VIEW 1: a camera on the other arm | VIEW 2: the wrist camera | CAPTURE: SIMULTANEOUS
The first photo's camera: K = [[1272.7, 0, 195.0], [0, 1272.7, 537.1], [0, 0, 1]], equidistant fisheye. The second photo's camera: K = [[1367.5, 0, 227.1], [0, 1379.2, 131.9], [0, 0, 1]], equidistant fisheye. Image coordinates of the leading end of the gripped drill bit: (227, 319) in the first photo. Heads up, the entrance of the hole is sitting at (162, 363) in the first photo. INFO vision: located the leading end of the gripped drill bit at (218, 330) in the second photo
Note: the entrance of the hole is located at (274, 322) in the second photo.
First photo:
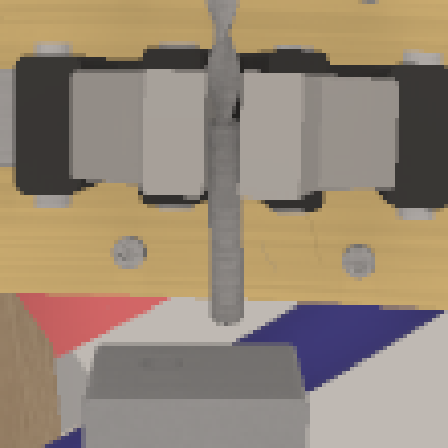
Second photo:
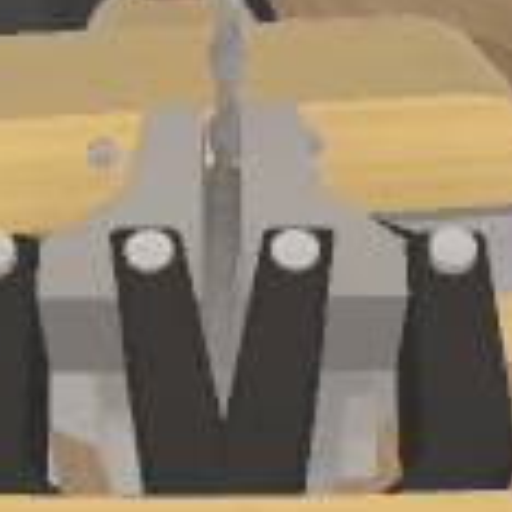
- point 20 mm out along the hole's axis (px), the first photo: (160, 184)
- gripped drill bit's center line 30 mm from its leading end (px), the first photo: (222, 56)
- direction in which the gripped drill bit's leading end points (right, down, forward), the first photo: [0.03, 0.83, 0.55]
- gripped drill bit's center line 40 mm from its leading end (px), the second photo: (226, 29)
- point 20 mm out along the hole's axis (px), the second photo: (281, 203)
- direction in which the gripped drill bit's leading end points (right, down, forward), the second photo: [-0.02, 0.83, 0.55]
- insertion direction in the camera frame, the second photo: [-0.01, 0.76, 0.65]
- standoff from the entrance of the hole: 3.8 mm
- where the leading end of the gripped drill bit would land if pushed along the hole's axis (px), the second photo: (218, 352)
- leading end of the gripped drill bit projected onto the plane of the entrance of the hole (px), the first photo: (227, 352)

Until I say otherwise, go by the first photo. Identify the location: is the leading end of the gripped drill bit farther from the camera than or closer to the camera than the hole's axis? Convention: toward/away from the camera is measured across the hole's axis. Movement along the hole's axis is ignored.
farther

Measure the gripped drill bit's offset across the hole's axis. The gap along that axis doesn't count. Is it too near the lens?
No

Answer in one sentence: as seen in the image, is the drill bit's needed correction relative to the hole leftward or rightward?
Its needed correction is leftward.

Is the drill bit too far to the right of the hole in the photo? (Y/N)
Y

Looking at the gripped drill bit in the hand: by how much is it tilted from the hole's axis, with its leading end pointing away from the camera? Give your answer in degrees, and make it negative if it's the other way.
7

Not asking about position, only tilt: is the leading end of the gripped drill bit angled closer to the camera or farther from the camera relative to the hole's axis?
farther

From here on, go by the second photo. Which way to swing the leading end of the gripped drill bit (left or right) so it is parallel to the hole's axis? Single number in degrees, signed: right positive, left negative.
1

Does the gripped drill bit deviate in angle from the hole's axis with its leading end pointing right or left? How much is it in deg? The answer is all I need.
left, 1°
